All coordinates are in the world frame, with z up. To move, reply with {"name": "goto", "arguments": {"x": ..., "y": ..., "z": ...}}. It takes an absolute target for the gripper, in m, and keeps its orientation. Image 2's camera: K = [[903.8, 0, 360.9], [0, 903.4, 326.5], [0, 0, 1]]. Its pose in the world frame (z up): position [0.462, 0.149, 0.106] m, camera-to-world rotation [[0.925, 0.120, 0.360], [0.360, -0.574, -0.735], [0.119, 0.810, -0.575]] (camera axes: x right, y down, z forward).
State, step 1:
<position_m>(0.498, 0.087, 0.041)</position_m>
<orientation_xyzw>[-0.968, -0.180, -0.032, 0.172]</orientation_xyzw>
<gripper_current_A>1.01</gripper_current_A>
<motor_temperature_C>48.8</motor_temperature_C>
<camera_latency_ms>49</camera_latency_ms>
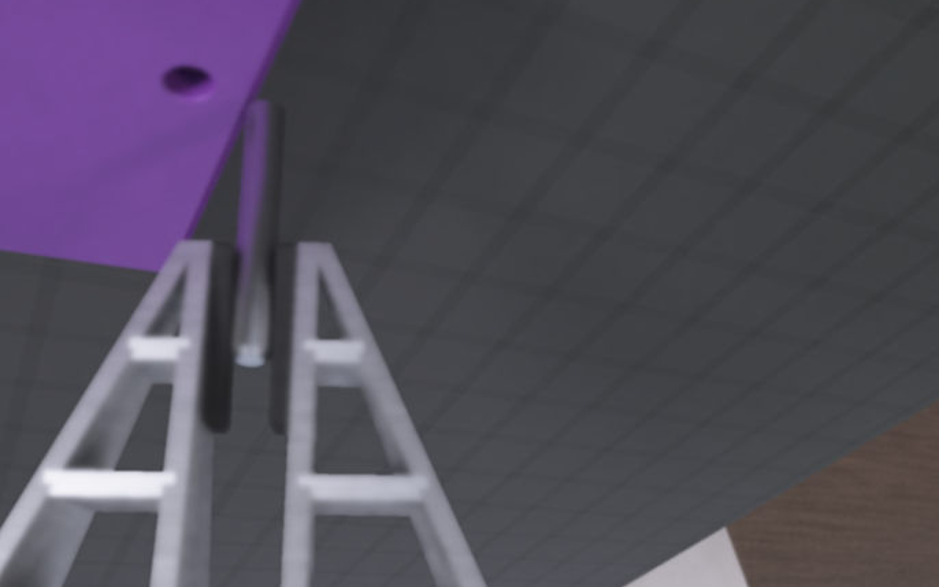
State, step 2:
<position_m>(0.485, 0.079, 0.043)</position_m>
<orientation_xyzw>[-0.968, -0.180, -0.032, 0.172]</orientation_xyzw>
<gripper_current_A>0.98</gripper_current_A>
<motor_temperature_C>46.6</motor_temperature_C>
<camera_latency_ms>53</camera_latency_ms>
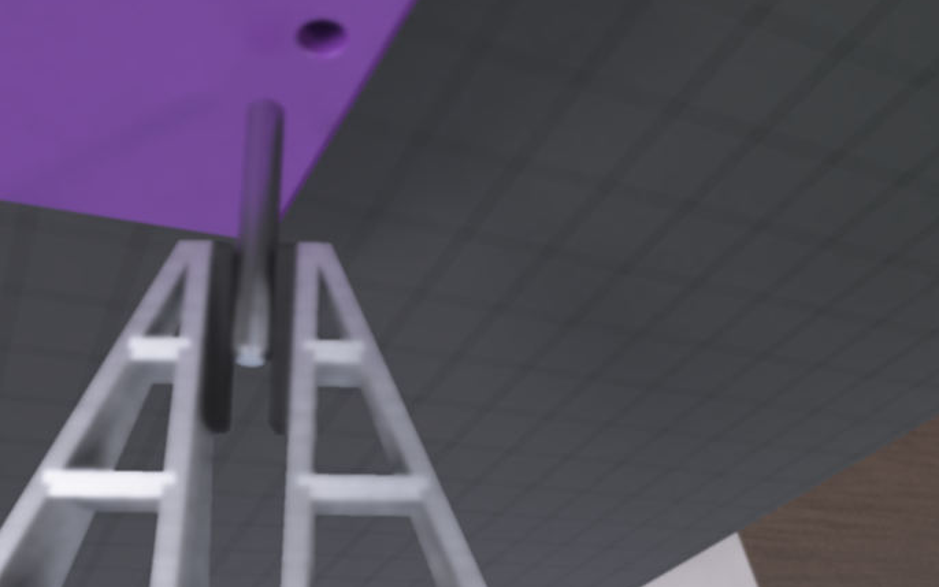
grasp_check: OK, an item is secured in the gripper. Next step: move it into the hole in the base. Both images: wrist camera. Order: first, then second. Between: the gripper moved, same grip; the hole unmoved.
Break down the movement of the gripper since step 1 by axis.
(-0.013, -0.008, 0.002)
